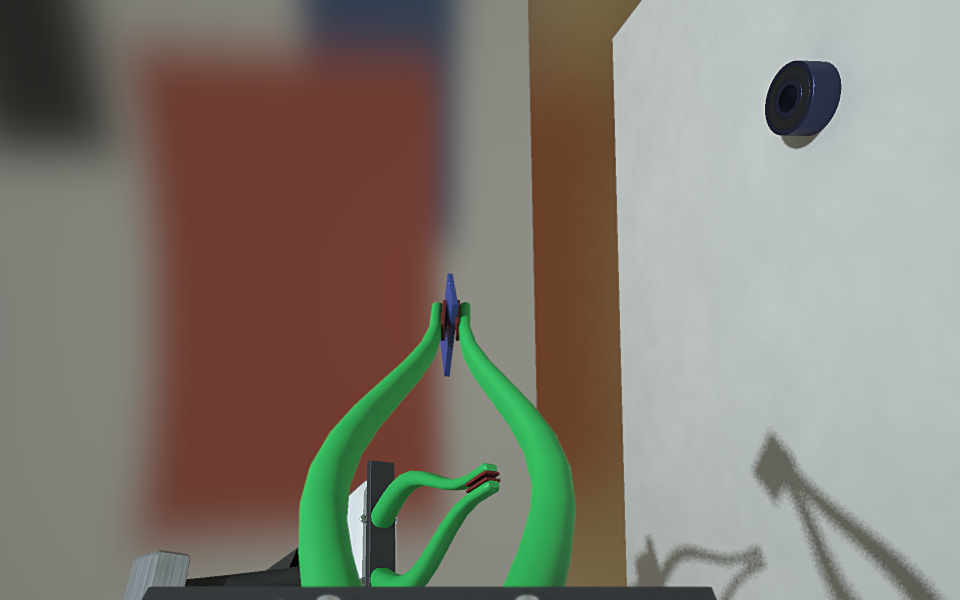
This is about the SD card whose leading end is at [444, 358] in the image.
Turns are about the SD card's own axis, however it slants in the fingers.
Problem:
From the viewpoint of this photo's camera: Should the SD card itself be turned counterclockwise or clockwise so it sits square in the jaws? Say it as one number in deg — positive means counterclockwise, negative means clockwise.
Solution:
-6
